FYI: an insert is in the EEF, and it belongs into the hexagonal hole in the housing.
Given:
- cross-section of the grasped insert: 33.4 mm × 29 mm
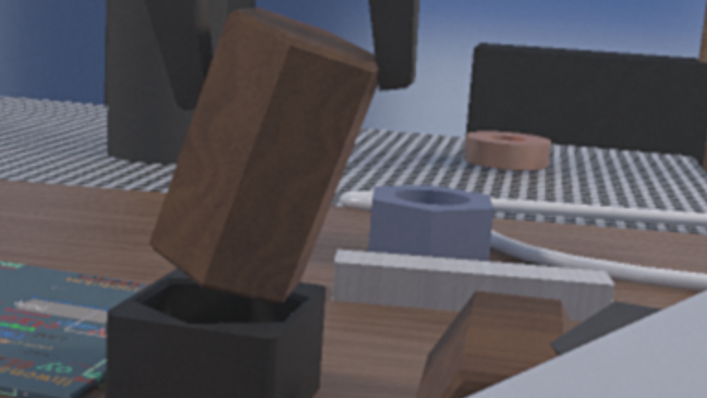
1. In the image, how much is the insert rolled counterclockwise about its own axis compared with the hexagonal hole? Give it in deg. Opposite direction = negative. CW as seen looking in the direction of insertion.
4
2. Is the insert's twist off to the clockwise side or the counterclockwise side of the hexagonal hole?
counterclockwise
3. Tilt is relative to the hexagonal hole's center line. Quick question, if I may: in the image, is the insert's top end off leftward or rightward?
It is off 17° rightward.
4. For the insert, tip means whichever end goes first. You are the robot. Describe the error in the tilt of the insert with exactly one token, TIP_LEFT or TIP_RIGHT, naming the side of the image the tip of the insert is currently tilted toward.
TIP_LEFT
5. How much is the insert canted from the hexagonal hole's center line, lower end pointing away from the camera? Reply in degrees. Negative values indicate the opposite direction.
5
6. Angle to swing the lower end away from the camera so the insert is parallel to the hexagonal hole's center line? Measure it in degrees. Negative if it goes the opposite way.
-5
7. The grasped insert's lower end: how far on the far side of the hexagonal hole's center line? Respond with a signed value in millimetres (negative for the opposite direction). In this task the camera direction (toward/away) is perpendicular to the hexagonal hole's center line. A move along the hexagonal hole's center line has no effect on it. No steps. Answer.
-0.1
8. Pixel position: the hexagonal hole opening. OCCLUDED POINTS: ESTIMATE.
(222, 299)
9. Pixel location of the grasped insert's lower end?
(225, 267)
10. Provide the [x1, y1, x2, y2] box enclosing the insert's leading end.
[157, 235, 291, 301]
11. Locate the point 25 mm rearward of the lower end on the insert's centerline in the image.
(267, 154)
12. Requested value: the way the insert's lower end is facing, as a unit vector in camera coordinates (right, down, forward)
[-0.35, 0.89, 0.28]
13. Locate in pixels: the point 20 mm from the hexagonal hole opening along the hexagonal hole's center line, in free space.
(226, 203)
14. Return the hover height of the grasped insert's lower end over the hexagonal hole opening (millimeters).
6.8
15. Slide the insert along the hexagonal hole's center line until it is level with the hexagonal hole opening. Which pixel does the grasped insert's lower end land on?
(224, 299)
